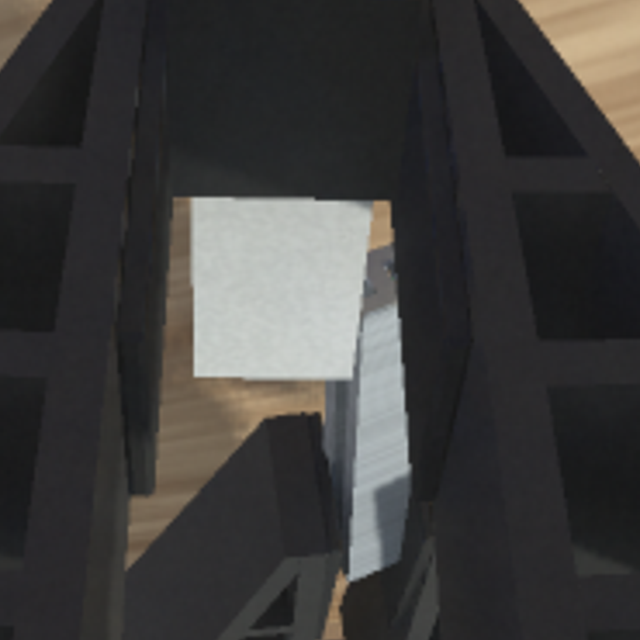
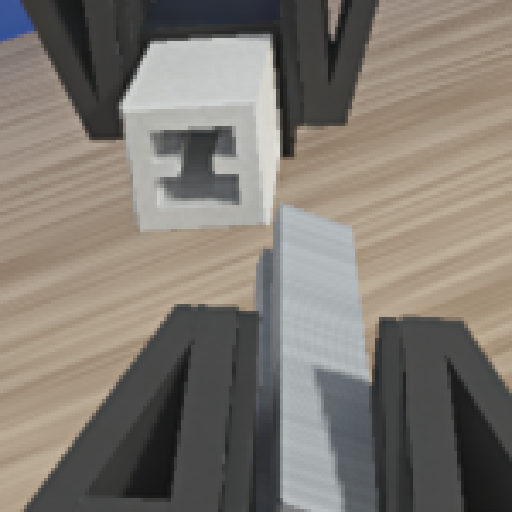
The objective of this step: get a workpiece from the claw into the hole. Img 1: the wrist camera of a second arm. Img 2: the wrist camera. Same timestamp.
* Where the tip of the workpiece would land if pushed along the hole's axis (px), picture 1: (382, 257)
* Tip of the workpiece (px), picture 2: (303, 246)

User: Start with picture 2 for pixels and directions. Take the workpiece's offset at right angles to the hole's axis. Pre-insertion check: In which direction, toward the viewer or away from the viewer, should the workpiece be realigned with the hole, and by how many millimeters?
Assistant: Toward the viewer, 5 mm

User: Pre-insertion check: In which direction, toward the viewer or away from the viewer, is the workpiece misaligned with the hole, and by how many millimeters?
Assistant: Away from the viewer, 5 mm
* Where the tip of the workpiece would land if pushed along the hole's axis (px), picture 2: (304, 235)
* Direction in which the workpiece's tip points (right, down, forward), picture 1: [-0.02, -0.79, -0.61]
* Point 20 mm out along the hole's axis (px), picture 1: (266, 446)
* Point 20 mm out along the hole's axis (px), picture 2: (172, 249)
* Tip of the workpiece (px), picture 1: (379, 277)
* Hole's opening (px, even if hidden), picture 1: (272, 321)

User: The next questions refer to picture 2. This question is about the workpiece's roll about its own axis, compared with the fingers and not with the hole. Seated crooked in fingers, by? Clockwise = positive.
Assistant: +17°

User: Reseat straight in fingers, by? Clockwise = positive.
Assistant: -17°

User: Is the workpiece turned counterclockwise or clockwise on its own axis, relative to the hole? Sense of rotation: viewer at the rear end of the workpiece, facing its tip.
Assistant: Clockwise

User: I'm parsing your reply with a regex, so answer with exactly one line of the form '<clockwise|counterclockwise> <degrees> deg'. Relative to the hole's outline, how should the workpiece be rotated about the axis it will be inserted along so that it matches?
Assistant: counterclockwise 25 deg
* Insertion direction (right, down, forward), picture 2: [0.04, -0.46, 0.89]
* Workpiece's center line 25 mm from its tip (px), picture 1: (370, 427)
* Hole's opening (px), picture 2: (195, 168)
